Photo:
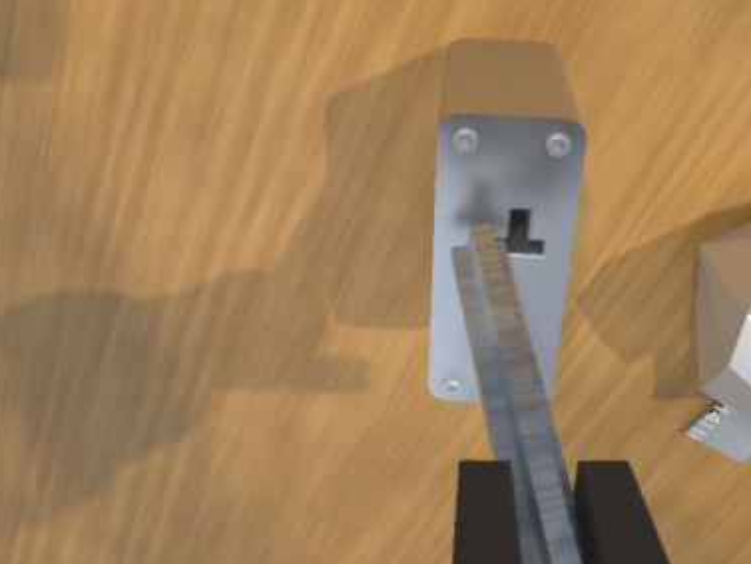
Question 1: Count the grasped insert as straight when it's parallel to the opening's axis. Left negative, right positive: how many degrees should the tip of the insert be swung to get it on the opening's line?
11°
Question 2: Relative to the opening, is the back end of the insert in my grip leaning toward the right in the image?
Yes
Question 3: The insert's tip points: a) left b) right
a
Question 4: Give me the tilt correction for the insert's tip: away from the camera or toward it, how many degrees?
Away from the camera, 26°
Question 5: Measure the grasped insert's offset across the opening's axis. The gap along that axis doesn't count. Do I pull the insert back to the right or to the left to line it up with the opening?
right
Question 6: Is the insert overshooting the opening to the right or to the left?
left
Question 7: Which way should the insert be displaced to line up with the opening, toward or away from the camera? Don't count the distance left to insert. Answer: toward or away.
away
